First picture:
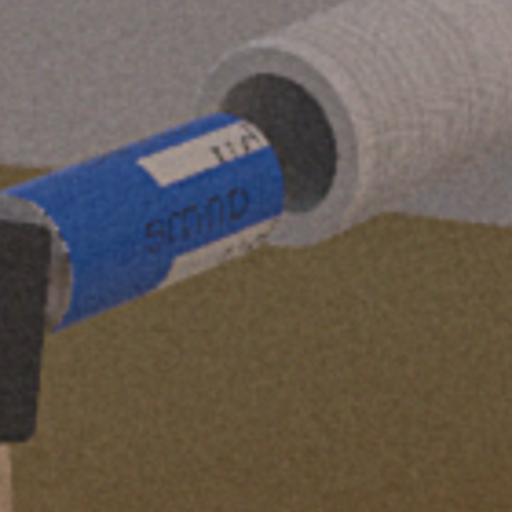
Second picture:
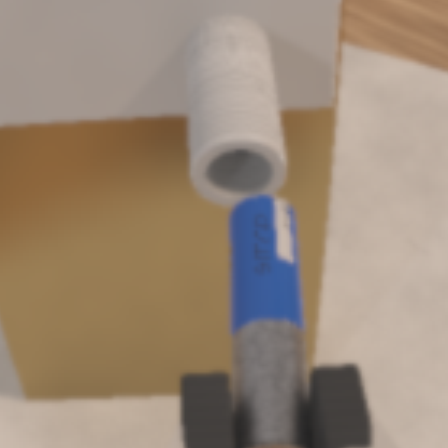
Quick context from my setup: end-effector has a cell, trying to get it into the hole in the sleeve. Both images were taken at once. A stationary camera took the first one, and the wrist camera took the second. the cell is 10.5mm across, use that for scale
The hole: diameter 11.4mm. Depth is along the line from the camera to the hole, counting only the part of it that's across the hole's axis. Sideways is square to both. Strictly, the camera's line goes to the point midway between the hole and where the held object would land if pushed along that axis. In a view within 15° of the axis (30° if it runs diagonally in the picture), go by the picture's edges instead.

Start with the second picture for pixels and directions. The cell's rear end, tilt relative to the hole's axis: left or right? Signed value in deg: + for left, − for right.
2

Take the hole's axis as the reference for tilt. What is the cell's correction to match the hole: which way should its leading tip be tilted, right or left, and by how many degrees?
Left, 2 degrees
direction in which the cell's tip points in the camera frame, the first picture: [0.50, -0.10, 0.86]
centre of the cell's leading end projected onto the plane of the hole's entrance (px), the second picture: [257, 172]

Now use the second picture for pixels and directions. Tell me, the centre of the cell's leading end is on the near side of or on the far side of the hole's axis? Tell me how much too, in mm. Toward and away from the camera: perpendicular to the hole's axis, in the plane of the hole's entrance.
0.0 mm
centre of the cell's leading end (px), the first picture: [231, 182]
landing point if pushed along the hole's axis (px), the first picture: [307, 146]
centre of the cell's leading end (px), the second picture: [262, 216]
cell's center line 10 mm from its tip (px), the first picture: [144, 216]
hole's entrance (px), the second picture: [239, 174]

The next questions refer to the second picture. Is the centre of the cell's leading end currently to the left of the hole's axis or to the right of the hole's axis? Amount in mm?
right, 3.0 mm
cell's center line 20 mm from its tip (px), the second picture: [267, 317]
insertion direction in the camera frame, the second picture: [-0.03, -0.72, 0.69]
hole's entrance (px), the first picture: [275, 145]

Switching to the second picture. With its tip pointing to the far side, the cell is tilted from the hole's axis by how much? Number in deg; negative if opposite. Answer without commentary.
1

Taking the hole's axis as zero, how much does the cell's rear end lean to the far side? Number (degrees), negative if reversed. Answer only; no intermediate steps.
-1
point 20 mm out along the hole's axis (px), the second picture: [248, 268]

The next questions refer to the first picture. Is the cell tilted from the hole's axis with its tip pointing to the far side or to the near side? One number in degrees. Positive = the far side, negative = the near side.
-2
